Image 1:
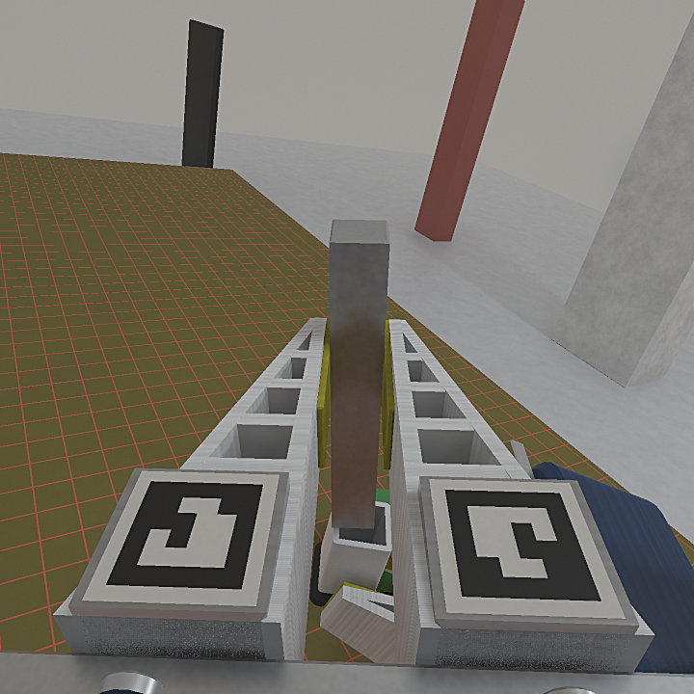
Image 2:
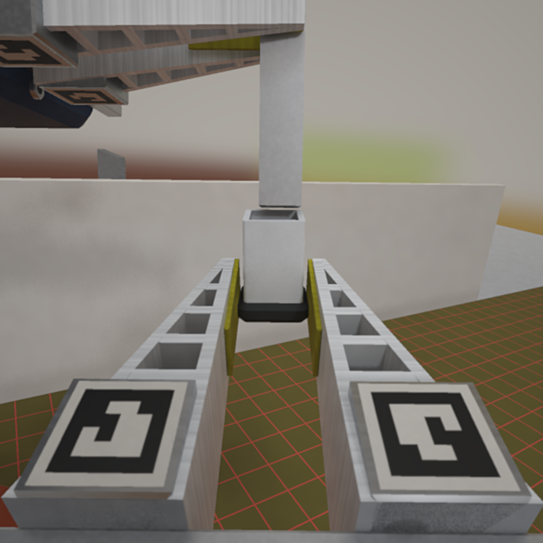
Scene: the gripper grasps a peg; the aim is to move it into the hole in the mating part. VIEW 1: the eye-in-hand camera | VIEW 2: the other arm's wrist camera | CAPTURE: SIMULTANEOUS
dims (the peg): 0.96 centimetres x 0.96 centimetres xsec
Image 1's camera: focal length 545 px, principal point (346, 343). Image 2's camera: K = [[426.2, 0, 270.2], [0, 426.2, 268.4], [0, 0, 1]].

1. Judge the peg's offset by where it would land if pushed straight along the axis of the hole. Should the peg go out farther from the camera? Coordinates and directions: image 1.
No
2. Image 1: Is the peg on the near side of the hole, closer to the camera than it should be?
No
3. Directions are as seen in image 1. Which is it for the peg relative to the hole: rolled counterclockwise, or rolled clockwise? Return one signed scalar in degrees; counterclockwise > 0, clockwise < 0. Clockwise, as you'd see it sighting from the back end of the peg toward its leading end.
0.0
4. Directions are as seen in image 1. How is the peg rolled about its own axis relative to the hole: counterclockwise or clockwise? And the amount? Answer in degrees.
0.0 degrees
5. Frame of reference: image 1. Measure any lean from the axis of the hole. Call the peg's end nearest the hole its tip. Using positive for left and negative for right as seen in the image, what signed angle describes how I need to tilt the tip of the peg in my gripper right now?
10.9°
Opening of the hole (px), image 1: (362, 522)
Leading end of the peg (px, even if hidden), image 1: (353, 512)
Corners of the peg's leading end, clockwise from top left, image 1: (335, 497), (371, 498), (372, 528), (333, 527)
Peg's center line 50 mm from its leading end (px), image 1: (357, 330)
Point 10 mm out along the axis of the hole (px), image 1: (372, 493)
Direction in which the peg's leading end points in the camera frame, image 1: [-0.01, 0.84, 0.55]
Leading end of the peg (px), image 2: (279, 207)
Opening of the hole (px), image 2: (273, 214)
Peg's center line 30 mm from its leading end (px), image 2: (281, 74)
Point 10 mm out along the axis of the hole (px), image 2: (274, 170)
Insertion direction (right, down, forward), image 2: [-0.01, 0.95, 0.32]
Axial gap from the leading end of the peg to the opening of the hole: 1.2 mm
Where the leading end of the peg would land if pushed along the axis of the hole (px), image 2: (279, 212)
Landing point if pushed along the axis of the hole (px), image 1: (352, 515)
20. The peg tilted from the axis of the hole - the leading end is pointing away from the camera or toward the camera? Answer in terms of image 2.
Toward
